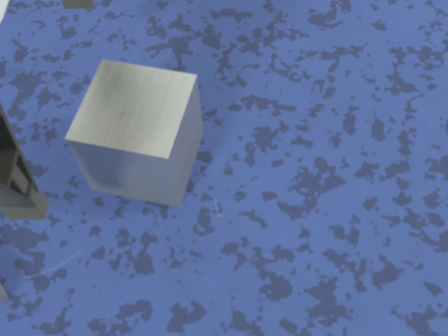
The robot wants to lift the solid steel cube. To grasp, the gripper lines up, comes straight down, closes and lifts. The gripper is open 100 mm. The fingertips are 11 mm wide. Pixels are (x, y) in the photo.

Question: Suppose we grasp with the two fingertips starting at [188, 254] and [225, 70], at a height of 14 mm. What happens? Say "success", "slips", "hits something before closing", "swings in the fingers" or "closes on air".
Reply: slips
